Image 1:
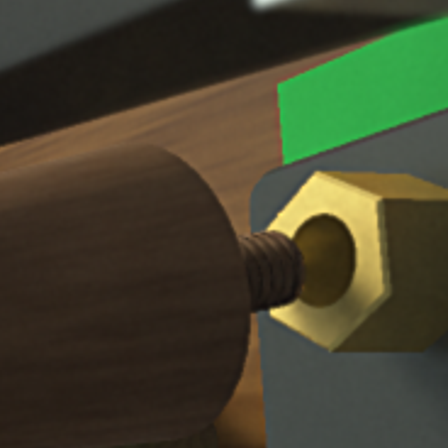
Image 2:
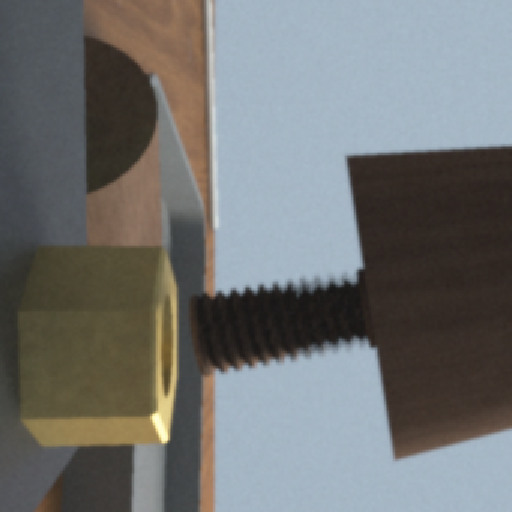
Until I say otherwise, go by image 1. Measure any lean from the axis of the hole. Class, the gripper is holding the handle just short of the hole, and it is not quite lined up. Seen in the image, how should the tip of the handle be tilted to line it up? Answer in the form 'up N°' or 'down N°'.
down 9°
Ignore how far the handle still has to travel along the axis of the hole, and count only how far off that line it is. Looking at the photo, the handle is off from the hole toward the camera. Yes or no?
No
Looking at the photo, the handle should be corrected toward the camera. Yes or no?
Yes
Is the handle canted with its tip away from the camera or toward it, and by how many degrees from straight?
Tip away from the camera, 3°
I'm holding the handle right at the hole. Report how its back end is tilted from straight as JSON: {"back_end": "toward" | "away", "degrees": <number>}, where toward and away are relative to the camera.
{"back_end": "toward", "degrees": 3}
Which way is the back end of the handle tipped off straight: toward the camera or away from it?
The back end is tipped toward the camera.
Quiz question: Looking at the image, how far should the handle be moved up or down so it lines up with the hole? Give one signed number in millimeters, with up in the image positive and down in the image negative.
+0.9 mm
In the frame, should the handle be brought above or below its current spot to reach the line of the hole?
Above
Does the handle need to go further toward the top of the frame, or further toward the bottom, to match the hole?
Further toward the top
